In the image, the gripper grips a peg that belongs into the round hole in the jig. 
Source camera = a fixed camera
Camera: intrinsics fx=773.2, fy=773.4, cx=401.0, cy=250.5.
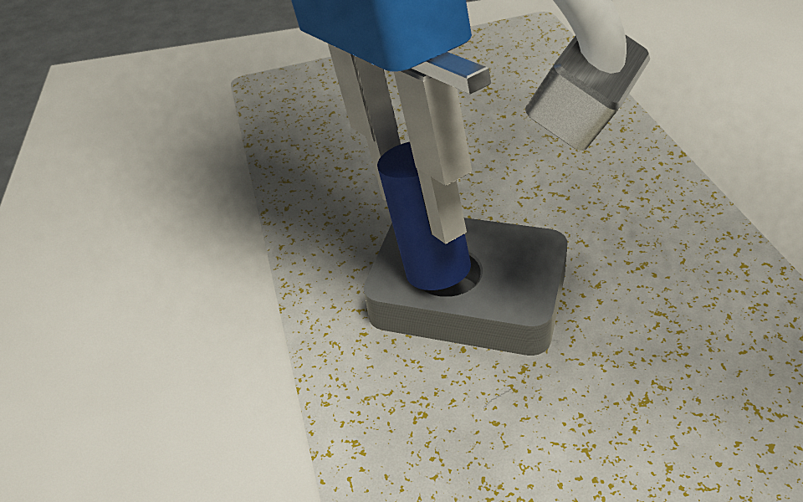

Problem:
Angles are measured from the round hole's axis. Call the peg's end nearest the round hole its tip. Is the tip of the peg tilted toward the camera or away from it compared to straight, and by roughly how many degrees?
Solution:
Toward the camera, 7°
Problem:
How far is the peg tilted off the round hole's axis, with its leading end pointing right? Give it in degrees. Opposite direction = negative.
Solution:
7
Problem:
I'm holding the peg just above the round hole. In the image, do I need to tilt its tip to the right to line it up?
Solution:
No
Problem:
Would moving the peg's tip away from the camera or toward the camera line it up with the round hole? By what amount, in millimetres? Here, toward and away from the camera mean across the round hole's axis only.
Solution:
Away, 3 mm
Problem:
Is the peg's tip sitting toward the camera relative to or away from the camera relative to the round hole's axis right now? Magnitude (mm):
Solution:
Toward, 3 mm
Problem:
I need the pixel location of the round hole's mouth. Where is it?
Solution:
(447, 271)
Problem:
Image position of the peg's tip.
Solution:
(438, 268)
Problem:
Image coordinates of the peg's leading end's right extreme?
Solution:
(470, 263)
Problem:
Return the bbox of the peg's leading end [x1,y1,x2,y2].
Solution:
[406, 249, 470, 290]
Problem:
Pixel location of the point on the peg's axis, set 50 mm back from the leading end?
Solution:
(415, 171)
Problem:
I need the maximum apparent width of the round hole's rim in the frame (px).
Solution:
65 px
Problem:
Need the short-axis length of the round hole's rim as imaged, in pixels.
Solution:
46 px
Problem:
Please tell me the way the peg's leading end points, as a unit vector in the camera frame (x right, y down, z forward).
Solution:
[0.21, 0.79, 0.57]
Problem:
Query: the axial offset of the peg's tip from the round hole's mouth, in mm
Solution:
4 mm
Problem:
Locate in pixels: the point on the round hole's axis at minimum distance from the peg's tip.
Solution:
(447, 264)
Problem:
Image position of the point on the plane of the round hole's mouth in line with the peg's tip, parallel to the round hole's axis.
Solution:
(438, 275)
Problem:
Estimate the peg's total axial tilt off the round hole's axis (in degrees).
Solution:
10°
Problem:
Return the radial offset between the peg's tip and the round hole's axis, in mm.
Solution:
5 mm
